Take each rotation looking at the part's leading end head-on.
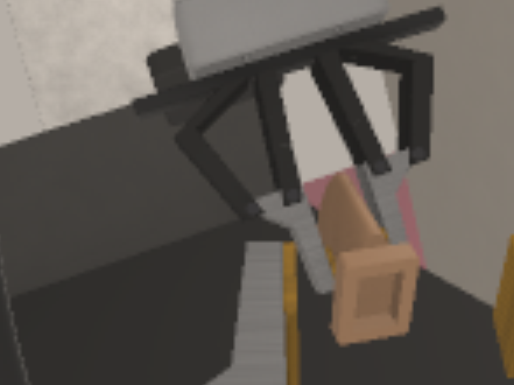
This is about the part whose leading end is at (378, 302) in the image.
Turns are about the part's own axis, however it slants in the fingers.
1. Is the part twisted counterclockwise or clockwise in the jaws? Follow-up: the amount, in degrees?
Clockwise, 13 degrees
